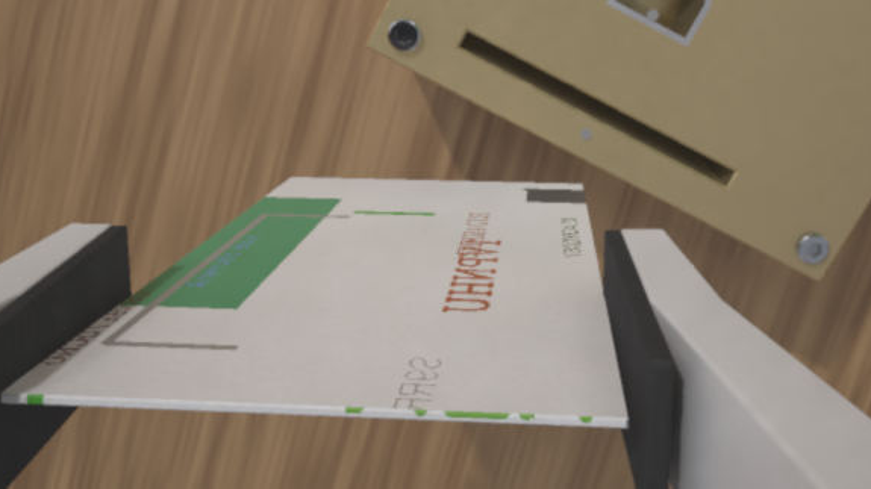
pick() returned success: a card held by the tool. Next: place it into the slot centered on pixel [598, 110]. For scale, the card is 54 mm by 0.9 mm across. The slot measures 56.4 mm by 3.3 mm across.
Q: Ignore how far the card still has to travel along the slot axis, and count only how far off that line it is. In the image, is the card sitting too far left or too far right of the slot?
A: Left
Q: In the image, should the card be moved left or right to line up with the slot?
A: Right
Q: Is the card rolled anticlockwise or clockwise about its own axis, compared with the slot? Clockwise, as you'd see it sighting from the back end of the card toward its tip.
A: anticlockwise
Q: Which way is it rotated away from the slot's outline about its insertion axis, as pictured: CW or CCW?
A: CCW
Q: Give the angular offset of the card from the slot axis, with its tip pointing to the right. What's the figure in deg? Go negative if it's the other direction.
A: 3
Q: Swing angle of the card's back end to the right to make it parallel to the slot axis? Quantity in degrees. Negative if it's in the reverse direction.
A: 3
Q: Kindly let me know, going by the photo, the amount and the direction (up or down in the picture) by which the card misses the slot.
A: Down, 13.3 mm
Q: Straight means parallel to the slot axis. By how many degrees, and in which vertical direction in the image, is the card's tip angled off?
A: 4° down
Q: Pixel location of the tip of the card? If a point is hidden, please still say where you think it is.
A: (435, 182)
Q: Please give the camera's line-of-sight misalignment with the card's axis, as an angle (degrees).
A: 15 deg
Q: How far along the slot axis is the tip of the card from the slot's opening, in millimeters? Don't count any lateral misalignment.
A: Can't tell exactly when looking along the axis: about 0 to 6 mm. A side view would settle it.
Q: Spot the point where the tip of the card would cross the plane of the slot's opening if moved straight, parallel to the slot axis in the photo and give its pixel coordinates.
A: (436, 180)
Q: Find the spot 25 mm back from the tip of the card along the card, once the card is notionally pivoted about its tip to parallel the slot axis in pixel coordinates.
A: (423, 229)
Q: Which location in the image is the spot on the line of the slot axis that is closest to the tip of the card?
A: (599, 112)
